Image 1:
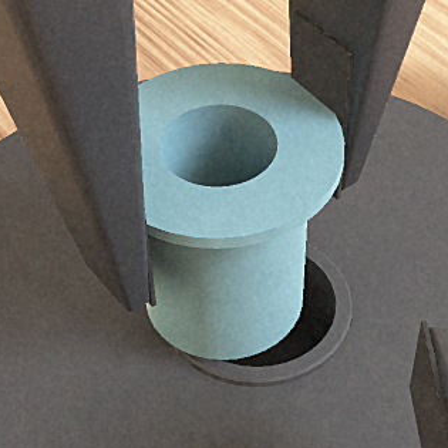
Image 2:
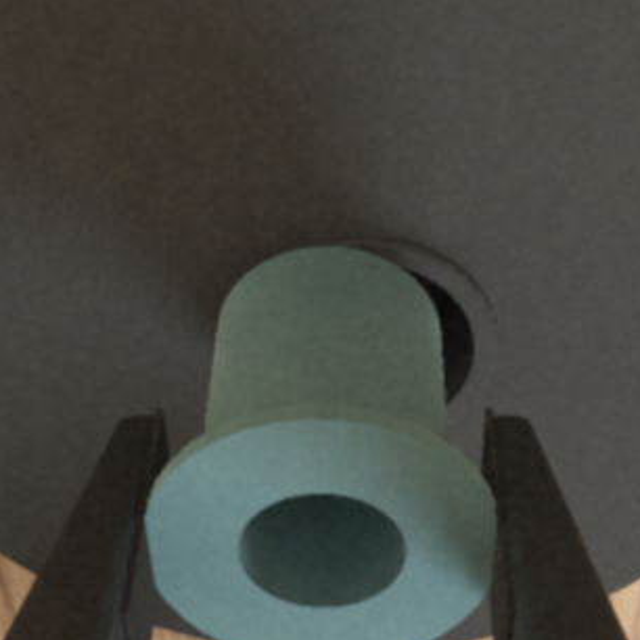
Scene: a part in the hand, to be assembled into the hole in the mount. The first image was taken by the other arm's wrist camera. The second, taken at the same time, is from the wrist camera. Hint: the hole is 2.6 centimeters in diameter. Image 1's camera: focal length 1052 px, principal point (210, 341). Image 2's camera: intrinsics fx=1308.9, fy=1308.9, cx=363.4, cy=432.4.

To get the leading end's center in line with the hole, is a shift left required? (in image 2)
No
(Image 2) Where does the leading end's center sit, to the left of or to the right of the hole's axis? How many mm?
4.1 mm left
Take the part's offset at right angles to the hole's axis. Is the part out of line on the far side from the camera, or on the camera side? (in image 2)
On the camera side, 3.3 mm.
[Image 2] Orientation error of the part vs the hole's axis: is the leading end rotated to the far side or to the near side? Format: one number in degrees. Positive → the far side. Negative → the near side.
0
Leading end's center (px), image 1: (224, 295)
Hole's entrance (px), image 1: (256, 302)
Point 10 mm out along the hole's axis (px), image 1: (257, 262)
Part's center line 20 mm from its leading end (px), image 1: (221, 210)
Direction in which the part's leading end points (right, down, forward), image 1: [0.03, 0.59, 0.81]
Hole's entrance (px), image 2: (364, 353)
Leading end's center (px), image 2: (329, 339)
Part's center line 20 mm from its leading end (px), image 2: (325, 458)
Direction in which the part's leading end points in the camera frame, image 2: [0.00, -0.67, 0.74]
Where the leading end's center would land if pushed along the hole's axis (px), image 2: (329, 331)
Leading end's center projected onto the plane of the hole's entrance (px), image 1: (224, 301)
